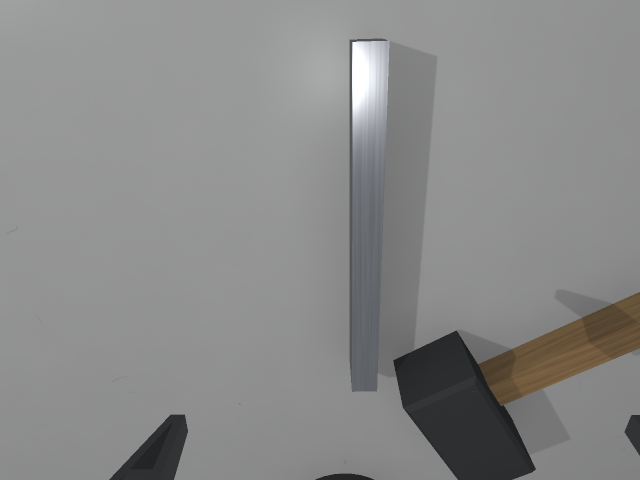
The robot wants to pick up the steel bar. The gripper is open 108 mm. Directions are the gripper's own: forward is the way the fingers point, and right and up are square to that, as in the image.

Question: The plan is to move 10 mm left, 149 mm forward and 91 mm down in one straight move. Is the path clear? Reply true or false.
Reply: true

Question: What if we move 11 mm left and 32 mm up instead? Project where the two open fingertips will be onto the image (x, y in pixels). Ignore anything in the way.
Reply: (113, 316) and (618, 316)

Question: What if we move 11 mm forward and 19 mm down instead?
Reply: (206, 438) and (584, 439)

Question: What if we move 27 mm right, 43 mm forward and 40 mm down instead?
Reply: (305, 407) and (596, 407)
